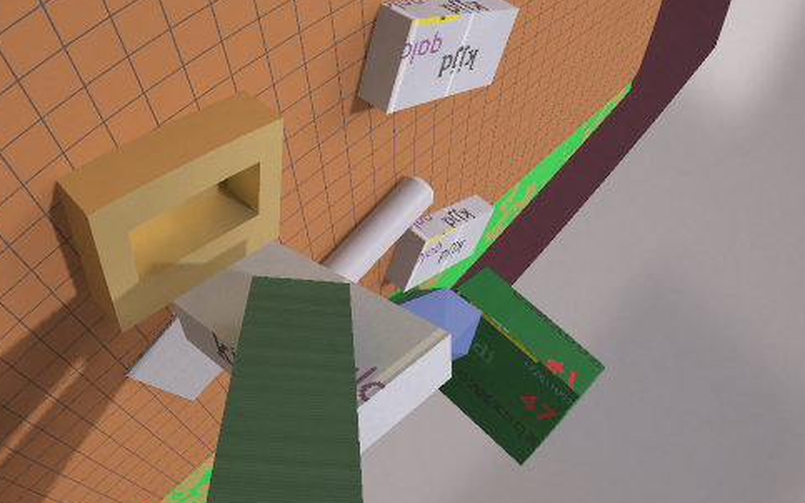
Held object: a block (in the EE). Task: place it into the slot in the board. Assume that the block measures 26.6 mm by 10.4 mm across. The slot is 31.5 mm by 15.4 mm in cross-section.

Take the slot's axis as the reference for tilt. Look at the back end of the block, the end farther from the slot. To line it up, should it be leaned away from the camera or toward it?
Away
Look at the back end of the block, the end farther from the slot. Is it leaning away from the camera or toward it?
Toward it
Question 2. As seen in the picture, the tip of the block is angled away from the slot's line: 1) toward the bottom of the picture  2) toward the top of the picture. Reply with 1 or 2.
1
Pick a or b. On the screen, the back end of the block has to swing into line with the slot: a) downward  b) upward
a
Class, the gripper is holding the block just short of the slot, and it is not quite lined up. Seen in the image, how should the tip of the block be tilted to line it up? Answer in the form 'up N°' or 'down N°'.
up 8°
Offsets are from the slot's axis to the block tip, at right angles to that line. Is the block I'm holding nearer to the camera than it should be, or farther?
It's farther than it should be.
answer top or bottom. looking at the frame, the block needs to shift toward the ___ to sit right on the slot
top
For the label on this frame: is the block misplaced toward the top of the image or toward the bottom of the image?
Bottom
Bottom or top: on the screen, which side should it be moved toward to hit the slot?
top
